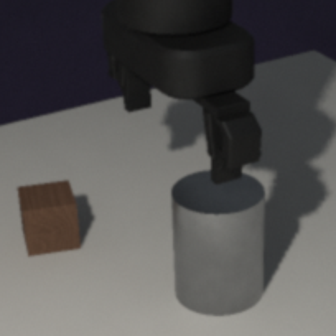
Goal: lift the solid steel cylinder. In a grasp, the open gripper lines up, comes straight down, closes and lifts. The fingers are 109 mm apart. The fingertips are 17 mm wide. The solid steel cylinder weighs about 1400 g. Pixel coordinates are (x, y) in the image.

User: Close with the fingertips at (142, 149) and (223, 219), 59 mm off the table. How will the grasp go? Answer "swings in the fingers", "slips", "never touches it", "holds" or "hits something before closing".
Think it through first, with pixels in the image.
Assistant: Way in: a finger hits the solid steel cylinder at (236, 198).
Answer: hits something before closing
